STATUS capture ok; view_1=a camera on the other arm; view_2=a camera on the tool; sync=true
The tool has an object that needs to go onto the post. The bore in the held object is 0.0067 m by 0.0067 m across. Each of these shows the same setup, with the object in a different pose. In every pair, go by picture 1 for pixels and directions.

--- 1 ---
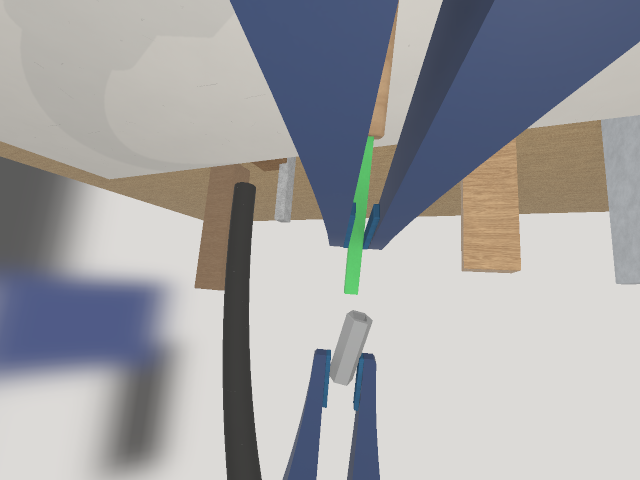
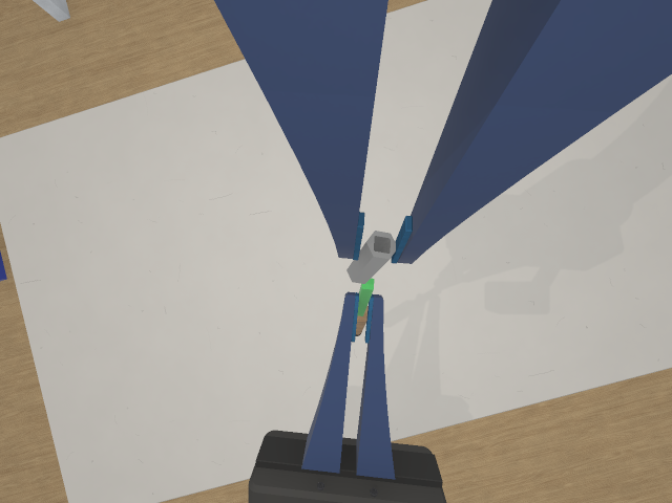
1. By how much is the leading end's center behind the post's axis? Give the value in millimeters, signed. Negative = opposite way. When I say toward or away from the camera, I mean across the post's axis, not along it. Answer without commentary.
2
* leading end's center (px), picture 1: (359, 316)
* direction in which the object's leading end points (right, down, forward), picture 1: [0.26, -0.94, -0.23]

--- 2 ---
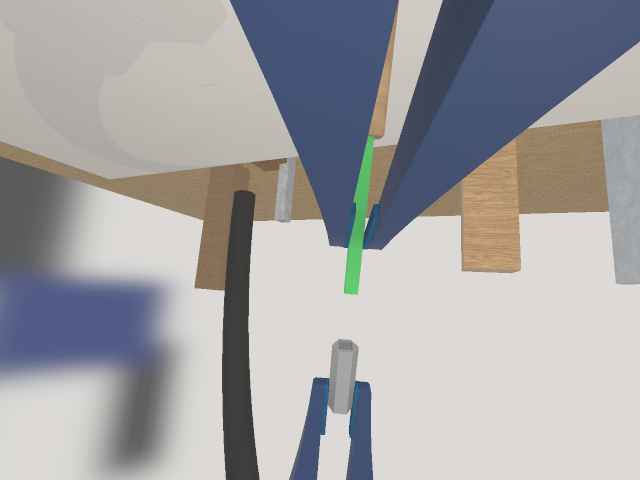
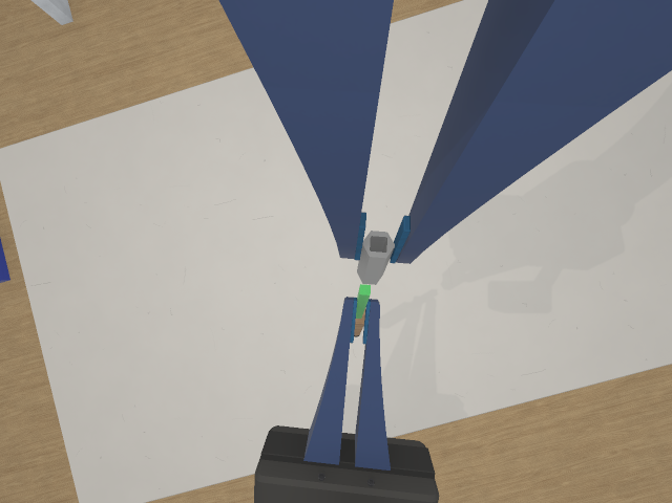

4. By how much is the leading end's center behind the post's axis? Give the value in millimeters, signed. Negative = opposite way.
0

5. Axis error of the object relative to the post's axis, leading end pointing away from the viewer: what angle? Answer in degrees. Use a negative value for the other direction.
0
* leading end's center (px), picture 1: (345, 345)
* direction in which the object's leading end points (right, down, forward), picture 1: [0.07, -0.97, -0.22]

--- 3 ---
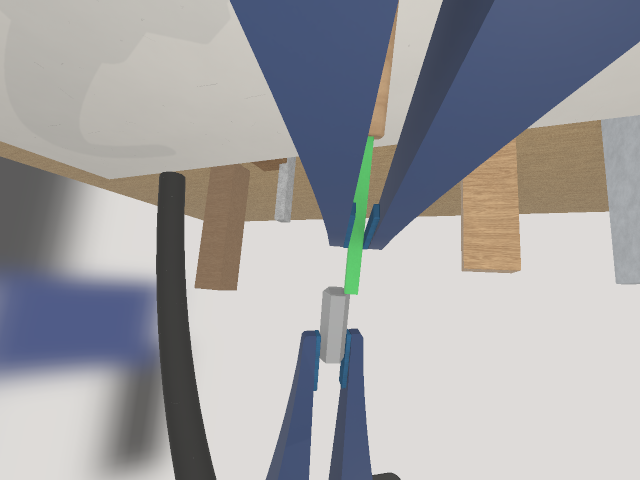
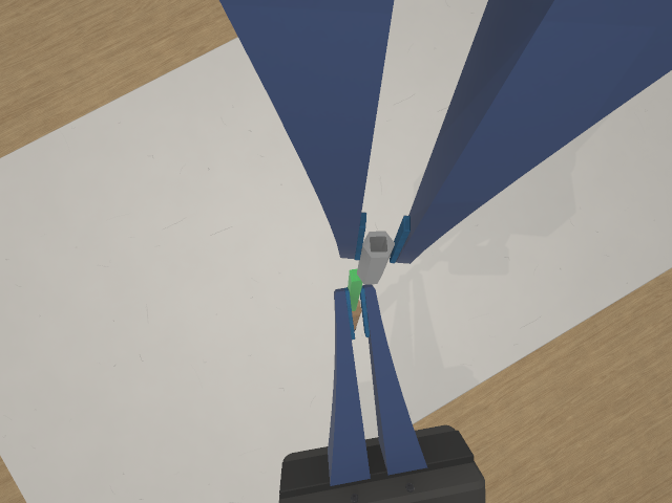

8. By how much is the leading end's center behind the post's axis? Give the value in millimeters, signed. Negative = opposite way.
-1

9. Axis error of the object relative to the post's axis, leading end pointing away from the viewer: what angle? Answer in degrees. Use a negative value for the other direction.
0
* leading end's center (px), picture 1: (336, 291)
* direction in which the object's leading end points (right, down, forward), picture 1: [0.07, -0.97, -0.22]

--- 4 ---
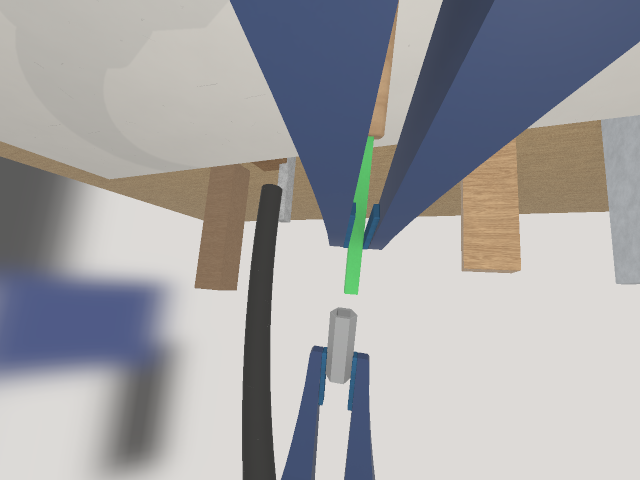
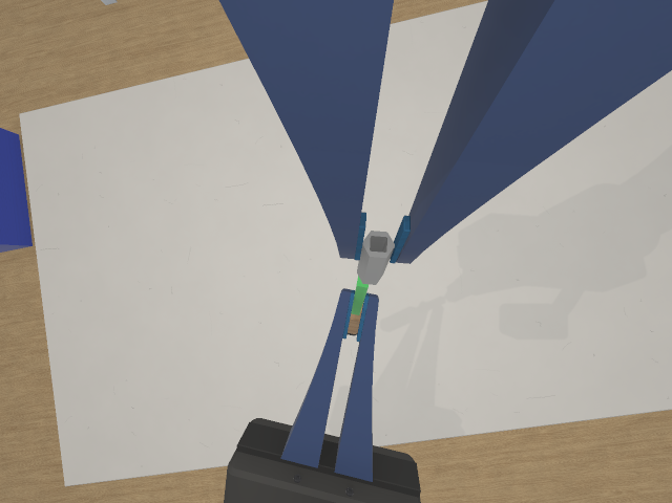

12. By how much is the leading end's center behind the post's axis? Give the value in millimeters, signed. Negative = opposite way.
0

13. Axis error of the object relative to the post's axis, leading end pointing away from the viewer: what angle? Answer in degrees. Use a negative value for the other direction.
0
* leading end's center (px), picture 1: (343, 312)
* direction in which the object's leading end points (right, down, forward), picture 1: [0.07, -0.97, -0.22]
